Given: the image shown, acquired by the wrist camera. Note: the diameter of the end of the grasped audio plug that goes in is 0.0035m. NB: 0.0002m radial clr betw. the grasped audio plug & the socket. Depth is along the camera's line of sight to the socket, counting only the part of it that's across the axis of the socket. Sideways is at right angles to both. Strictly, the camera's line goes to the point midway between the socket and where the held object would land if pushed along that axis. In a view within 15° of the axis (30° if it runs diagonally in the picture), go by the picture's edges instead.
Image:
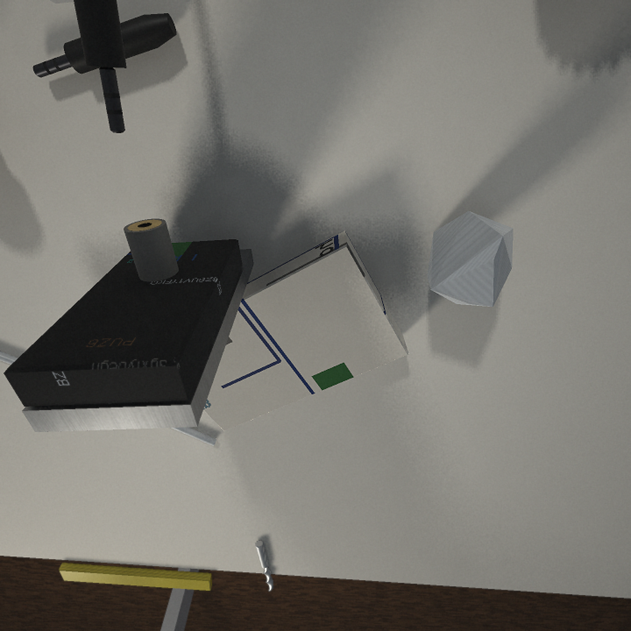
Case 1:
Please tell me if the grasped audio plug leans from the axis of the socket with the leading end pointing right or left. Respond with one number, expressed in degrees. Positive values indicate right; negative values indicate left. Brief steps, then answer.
Leading end at (118, 132)
20 mm back along its center line: (101, 35)
If it were straight, that would be at (89, 35)
The difference has a component of 12.1 px right
At about 4.8 px/mm, that's 12.1 / 4.8 = 2.5 mm
Its rear end leans asin(2.5 / 20) = 7° that way, so its leading end points left
=> -7
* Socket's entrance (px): (144, 225)
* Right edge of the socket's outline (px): (152, 223)
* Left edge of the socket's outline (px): (137, 226)
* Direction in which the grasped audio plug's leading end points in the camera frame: [-0.07, 0.85, 0.53]
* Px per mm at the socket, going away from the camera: 1.0
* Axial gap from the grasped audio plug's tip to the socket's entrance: 24.2 mm
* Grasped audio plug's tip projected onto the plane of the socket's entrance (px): (145, 225)
